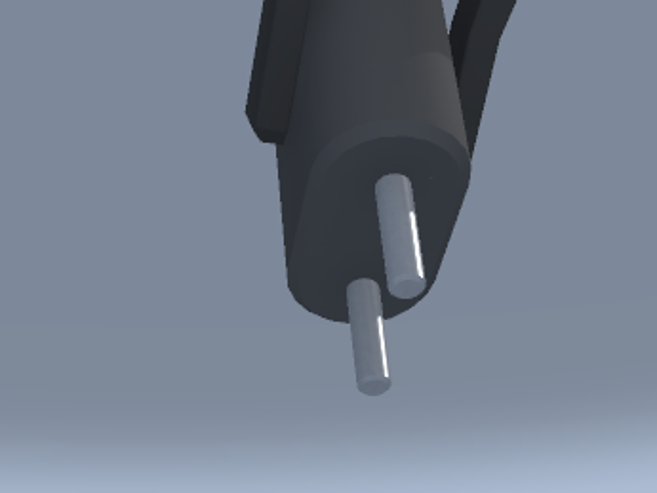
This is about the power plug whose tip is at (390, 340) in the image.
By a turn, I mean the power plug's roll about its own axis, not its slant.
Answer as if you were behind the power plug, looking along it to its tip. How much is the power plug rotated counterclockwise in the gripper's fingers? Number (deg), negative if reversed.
-6
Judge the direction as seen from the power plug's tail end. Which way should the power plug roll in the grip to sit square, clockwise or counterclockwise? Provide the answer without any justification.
Counterclockwise
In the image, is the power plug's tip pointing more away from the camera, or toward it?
Toward
